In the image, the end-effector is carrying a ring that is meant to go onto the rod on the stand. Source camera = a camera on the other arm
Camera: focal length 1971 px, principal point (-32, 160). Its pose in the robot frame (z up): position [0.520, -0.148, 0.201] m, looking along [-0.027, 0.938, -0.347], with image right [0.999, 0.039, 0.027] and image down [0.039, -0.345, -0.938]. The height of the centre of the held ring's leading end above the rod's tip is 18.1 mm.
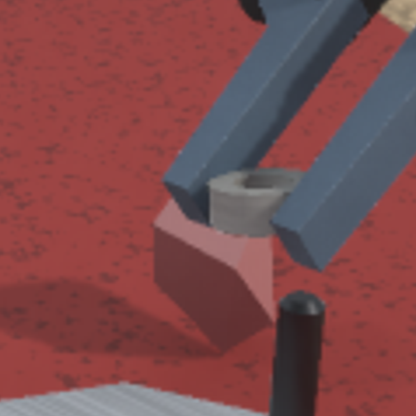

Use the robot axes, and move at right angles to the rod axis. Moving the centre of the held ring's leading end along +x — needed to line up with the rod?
yes
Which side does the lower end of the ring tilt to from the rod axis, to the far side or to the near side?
near side
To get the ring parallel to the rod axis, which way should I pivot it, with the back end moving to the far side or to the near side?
near side
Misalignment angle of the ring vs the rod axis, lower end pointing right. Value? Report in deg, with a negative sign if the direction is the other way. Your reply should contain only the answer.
7.1
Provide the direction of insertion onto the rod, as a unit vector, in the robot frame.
[0.00, 0.00, -1.00]
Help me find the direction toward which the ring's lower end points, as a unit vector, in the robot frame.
[0.11, -0.12, -0.99]
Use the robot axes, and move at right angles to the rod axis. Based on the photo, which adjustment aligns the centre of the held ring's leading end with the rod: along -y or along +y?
+y
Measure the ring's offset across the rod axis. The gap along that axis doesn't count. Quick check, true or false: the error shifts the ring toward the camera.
True
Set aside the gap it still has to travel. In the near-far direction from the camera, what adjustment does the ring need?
Move it farther from the camera.
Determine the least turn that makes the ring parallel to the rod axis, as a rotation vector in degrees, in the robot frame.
[7, 6, 0]
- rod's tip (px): (302, 296)
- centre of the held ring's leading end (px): (264, 222)
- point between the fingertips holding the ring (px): (239, 225)
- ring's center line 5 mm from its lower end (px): (263, 192)
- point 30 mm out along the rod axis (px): (318, 130)
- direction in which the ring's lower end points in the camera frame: [0.08, 0.97, 0.23]
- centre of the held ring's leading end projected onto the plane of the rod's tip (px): (256, 324)
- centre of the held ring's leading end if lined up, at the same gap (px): (312, 197)
